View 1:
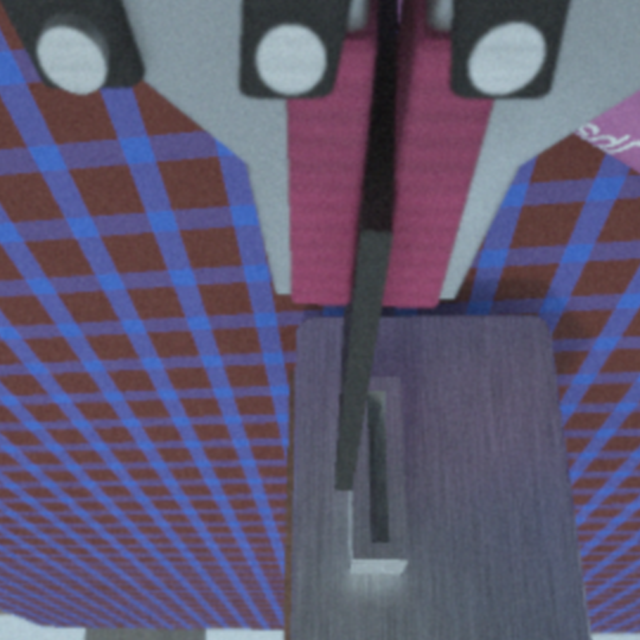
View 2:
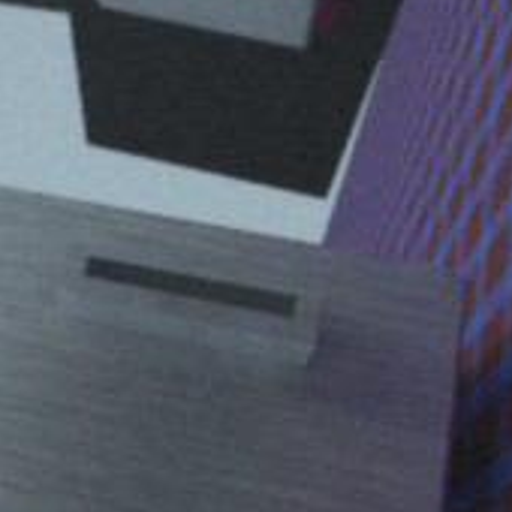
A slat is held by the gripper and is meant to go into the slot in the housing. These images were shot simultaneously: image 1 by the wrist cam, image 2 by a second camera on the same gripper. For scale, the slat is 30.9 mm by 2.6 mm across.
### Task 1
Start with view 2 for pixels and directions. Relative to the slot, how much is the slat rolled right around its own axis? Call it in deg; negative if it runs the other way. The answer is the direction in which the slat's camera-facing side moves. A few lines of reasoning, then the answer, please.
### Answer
Across its leading end, its midline runs from (89, 137) to (328, 192)
Matched to the slot, that would run from (87, 142) to (329, 186)
So it's rolled about 3° left
Answer: -3

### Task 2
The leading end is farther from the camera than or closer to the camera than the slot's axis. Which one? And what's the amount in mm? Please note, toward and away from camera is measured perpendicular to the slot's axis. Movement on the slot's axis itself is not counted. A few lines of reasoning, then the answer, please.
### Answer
View 2: leading end at (205, 164), slot at (188, 285)
View 1: leading end at (347, 402), slot at (377, 463)
Let g be the gap along the axis, d the offset away from view 2's camera, and s the offset to the right in view 2
s ≈ 1.6 mm
In view 2 it looks 15.4 mm out along the axis: 0.4 g + 0.92 d - 0.01 s = 15.4
In view 1 it looks 8.3 mm out along the axis: 0.42 g - 0.37 d + 0.83 s = 8.3
Solving: g = 22.7 mm, d = 6.9 mm
Answer: Farther, 6.9 mm

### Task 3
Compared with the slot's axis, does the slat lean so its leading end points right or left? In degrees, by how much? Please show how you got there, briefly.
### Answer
Leading end at (205, 164)
20 mm back along its center line: (216, 62)
If it were straight, that would be at (211, 62)
The difference has a component of 5.0 px right
At about 9.69 px/mm, that's 5.0 / 9.69 = 0.5 mm
Its tail end leans asin(0.5 / 20) = 1° that way, so its leading end points left
Answer: Left, 1°

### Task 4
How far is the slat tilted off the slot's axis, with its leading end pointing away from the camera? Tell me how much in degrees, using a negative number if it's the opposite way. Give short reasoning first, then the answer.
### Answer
If it were straight, the slat would be seen about 32° from end-on
It's seen about 32° from end-on
Its tail end leans 32 - 32 = 0°
Answer: 0

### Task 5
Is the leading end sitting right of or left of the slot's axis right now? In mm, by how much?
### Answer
Right, 1.6 mm

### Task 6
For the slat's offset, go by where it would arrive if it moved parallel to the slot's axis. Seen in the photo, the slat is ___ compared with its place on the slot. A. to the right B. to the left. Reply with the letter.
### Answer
A
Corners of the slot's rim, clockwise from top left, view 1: (367, 390), (384, 390), (389, 542), (370, 542)
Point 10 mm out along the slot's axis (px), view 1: (383, 440)
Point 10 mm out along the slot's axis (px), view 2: (189, 256)
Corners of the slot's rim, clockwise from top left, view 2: (88, 255), (298, 296), (294, 318), (82, 275)
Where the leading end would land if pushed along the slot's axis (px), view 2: (201, 243)
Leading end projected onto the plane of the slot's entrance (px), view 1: (340, 461)
